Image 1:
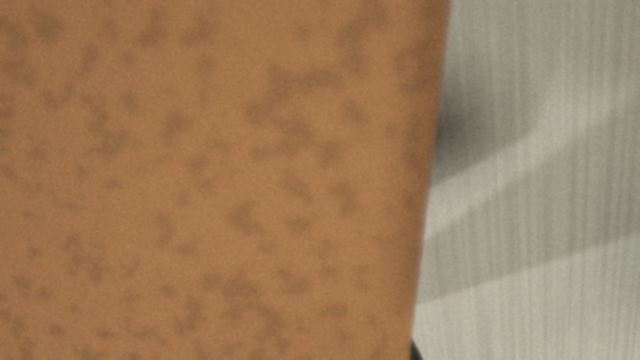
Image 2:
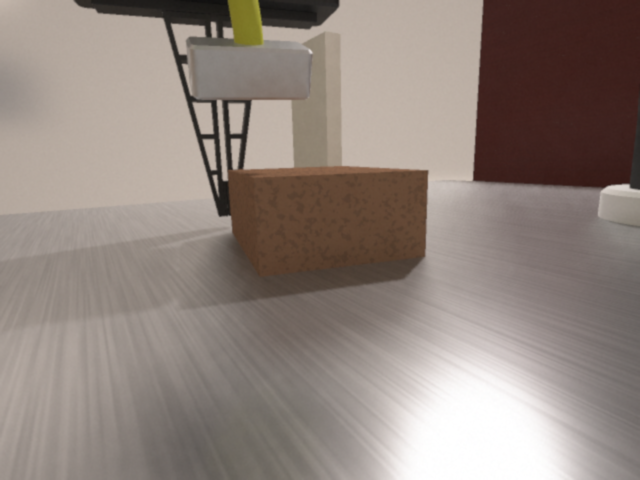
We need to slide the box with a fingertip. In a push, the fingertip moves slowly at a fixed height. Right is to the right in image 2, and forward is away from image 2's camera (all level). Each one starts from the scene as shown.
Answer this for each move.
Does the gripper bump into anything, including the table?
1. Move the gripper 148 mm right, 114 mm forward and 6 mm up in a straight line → No.
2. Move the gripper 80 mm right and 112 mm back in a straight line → Yes.
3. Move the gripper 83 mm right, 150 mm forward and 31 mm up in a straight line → No.
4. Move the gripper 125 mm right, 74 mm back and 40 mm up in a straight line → Yes.
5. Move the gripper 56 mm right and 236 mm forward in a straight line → No.
